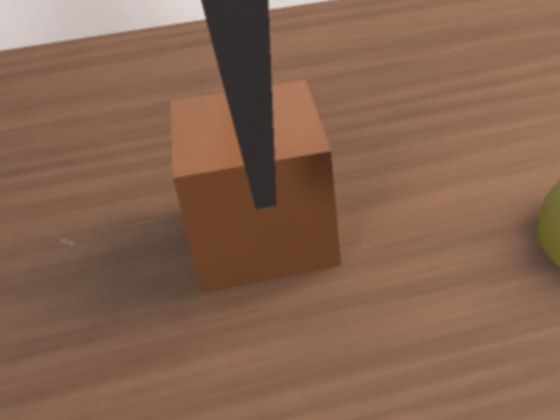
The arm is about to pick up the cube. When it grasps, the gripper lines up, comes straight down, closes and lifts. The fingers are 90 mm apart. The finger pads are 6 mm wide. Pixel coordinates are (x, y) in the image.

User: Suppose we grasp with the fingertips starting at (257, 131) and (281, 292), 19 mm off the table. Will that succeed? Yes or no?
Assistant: Yes
